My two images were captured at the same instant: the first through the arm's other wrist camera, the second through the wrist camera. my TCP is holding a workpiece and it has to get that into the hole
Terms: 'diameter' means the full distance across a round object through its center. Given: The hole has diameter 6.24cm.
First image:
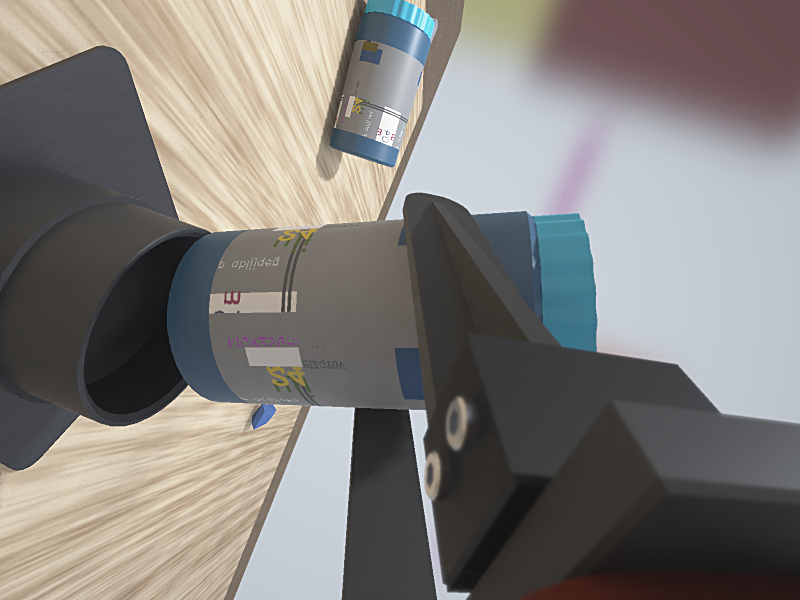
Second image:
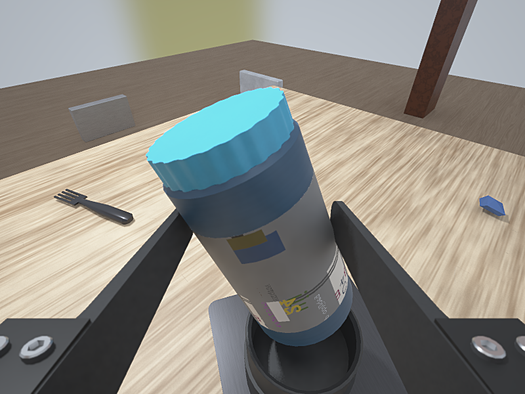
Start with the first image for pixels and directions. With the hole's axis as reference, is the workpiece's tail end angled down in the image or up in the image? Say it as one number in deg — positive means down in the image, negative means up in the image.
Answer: -18
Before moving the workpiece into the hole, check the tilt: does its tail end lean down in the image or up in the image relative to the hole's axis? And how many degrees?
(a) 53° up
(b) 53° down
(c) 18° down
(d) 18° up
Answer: d
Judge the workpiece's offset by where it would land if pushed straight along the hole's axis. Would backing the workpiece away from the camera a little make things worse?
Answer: Yes
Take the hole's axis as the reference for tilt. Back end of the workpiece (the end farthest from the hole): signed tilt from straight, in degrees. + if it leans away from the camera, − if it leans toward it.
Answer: -13°
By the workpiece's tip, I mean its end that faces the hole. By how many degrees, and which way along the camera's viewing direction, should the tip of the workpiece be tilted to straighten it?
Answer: 13° toward the camera
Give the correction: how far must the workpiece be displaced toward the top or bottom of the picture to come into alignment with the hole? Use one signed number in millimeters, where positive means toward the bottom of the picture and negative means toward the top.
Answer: +10.0 mm
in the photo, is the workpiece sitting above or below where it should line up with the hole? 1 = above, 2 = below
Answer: 1
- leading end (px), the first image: (226, 316)
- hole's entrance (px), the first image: (172, 326)
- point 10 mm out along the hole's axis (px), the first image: (198, 337)
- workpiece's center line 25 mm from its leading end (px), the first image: (289, 315)
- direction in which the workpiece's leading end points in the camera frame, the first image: [-0.97, 0.02, 0.23]
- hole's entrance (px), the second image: (303, 328)
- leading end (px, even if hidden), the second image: (302, 297)
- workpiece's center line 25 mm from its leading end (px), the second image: (289, 271)
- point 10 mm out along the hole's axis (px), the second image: (304, 320)
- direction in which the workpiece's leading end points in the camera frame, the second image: [0.37, 0.77, 0.53]
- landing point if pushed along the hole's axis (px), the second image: (300, 306)
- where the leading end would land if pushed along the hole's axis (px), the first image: (200, 306)
